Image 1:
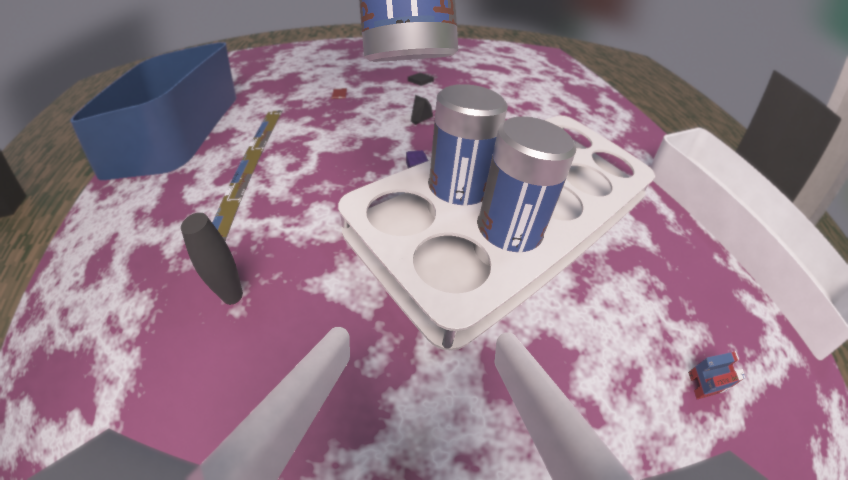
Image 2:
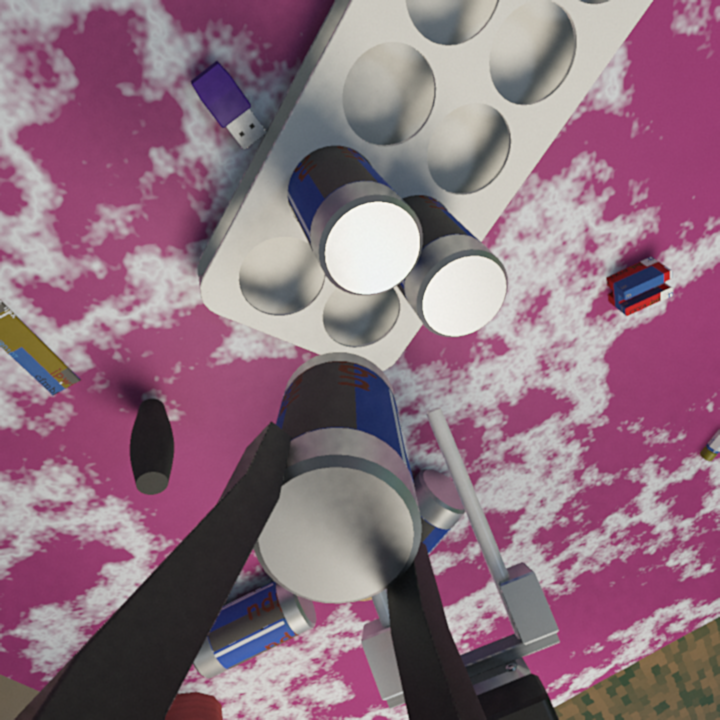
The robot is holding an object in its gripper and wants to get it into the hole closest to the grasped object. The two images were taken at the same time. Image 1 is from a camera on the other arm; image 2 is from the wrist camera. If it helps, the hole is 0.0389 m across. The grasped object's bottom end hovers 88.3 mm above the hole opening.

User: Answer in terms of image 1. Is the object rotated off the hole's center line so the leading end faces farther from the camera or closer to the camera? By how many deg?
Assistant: 21 degrees closer
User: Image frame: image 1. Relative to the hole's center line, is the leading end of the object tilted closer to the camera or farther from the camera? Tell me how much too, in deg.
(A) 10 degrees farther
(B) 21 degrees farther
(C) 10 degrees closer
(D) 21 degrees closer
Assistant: D
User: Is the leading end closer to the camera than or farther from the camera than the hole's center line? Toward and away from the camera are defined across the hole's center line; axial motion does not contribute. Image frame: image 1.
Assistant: closer
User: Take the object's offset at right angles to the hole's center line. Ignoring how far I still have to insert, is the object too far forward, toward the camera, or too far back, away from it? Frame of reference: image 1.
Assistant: It's too far forward.
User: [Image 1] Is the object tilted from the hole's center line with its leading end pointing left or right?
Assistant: right
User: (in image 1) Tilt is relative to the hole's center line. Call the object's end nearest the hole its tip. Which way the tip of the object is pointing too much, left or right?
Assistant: It points too much to the right.
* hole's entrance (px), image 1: [401, 210]
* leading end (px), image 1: [411, 57]
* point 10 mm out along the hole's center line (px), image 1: [401, 197]
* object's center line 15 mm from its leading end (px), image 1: [408, 22]
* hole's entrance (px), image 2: [282, 277]
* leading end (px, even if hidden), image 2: [339, 403]
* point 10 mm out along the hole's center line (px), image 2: [286, 288]
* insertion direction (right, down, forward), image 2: [-0.27, -0.55, 0.79]
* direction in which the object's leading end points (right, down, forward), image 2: [-0.02, -0.30, 0.95]
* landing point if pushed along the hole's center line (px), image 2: [292, 285]
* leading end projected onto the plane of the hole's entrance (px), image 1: [404, 217]
